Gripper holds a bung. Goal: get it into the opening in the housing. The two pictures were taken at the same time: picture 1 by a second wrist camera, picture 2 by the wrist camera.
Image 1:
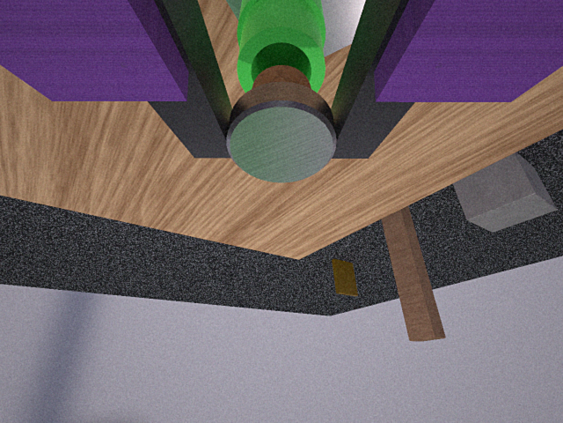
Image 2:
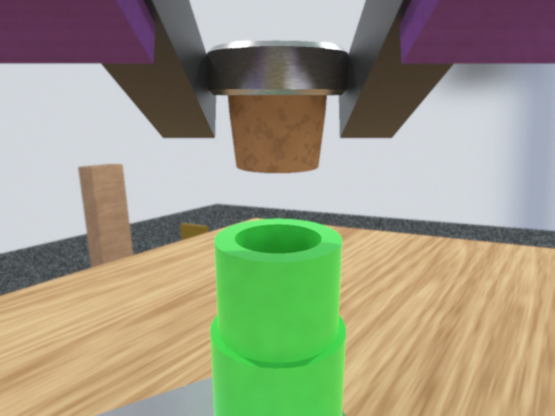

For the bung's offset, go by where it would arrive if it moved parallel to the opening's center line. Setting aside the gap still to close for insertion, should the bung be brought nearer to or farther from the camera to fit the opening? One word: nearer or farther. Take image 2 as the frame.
farther
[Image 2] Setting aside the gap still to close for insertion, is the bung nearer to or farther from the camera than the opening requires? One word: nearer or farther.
nearer
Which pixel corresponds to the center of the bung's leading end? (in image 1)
[281, 93]
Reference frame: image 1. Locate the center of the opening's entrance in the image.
[281, 73]
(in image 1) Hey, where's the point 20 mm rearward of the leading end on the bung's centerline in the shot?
[281, 138]
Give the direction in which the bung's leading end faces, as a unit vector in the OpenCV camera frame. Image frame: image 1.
[0.00, -0.83, 0.56]
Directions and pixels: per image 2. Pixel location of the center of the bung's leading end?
[277, 166]
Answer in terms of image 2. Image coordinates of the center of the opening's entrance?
[278, 237]
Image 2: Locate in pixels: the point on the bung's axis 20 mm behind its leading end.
[277, 71]
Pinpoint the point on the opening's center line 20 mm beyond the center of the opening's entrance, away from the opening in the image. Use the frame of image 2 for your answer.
[278, 155]
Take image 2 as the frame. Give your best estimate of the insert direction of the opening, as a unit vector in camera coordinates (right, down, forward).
[0.00, 0.96, 0.26]
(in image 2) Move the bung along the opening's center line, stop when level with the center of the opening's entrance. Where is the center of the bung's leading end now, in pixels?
[277, 243]
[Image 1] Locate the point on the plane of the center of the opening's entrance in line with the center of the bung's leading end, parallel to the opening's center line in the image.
[281, 60]
